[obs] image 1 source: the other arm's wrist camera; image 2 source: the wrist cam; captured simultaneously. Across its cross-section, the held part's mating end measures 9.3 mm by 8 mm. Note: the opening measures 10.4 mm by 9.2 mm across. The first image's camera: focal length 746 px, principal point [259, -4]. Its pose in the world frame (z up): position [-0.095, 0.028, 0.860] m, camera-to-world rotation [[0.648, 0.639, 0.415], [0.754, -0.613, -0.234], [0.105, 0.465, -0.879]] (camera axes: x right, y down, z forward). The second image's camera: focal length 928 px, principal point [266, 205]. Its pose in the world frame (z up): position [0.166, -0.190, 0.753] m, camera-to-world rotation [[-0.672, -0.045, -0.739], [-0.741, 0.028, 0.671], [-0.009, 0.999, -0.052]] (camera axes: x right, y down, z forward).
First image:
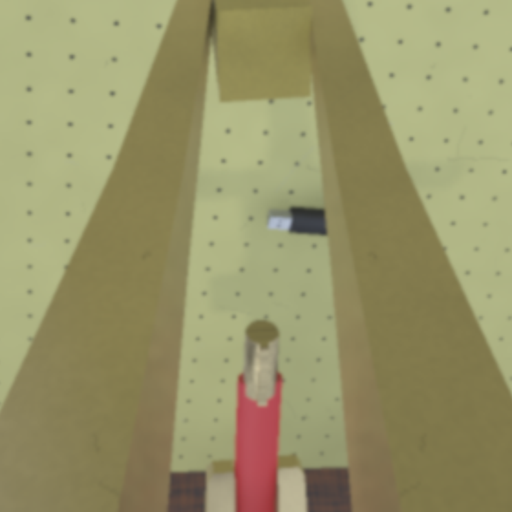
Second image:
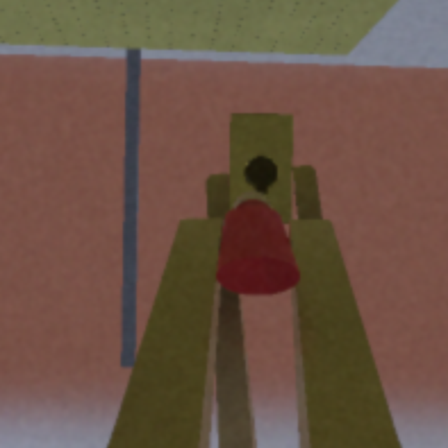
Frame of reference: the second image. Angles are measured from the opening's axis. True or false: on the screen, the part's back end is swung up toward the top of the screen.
False
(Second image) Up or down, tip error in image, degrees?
Up 2°
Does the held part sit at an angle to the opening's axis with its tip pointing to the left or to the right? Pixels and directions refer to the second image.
left
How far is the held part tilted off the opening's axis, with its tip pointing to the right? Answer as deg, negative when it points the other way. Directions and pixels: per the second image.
-3
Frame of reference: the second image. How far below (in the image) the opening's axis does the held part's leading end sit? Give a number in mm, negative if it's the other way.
+4.9
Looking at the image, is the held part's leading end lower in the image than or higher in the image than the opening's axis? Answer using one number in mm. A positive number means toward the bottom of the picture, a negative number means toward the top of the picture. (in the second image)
+4.9
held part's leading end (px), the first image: [262, 331]
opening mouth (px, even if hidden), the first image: [257, 68]
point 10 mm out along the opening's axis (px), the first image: [258, 110]
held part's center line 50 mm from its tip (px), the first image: [254, 491]
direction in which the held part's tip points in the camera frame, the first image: [0.04, -0.95, -0.31]
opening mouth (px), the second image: [261, 172]
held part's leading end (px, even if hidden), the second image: [252, 210]
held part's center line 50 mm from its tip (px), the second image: [255, 247]
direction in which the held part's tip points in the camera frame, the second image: [-0.03, -0.11, 0.99]
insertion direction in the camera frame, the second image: [0.03, -0.08, 1.00]
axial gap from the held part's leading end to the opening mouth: 65.1 mm
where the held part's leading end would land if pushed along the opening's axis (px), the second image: [261, 190]
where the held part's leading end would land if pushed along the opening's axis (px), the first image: [259, 78]
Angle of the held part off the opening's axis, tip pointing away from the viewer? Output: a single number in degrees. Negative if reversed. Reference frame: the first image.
+2
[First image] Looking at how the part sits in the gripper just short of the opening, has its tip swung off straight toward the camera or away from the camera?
Its tip has swung 2° away from the camera.
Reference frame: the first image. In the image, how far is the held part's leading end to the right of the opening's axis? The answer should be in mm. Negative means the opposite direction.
+0.3
